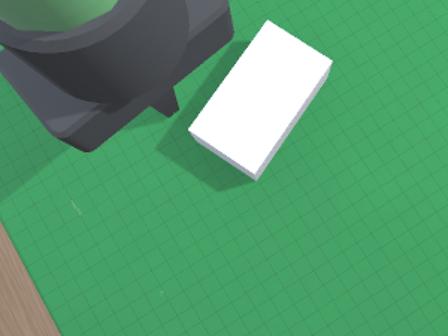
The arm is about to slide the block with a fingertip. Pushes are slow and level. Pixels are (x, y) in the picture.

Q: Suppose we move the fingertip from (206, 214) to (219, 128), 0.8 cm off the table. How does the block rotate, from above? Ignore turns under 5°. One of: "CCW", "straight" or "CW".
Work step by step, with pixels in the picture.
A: In the picture, it goes mostly up.
The center of mass is at (261, 102).
The push's line passes left of the center of mass.
Pushing up, left of the center of mass, turns it clockwise.
Answer: CW
